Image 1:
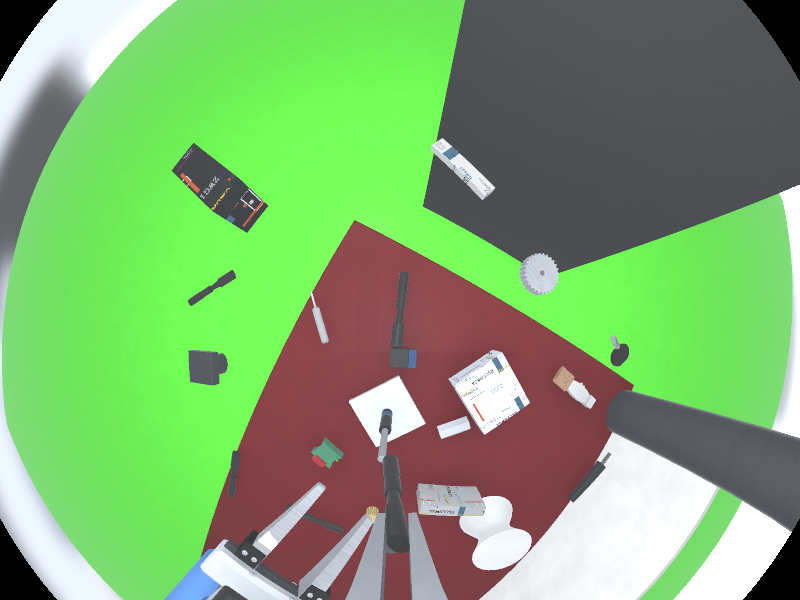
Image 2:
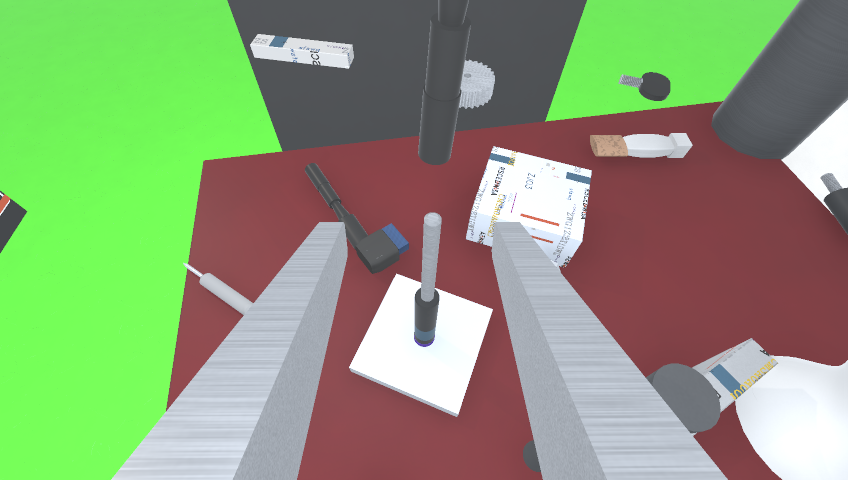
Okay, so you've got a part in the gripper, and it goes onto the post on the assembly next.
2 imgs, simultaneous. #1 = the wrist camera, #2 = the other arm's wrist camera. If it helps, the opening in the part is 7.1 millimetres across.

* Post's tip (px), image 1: (381, 459)
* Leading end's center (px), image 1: (390, 460)
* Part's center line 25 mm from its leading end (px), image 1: (391, 477)
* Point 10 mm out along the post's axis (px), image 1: (380, 465)
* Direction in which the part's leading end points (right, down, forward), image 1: [-0.07, 0.08, 0.99]
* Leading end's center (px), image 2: (434, 154)
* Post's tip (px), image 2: (432, 217)
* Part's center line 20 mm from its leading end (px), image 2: (440, 104)
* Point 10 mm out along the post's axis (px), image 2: (434, 200)
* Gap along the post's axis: 19.7 mm
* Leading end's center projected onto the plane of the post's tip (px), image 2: (432, 191)
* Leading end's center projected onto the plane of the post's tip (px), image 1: (391, 449)
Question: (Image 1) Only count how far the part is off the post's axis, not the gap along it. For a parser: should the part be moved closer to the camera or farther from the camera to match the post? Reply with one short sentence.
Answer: It should be moved farther from the camera.
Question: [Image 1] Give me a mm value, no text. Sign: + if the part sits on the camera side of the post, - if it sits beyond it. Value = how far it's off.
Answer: 10.2
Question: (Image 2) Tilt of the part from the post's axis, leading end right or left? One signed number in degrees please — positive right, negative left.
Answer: -3
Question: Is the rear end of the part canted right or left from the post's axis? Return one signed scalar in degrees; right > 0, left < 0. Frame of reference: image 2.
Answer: 3
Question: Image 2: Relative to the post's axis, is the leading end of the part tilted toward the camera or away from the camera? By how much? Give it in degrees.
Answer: 2 degrees toward
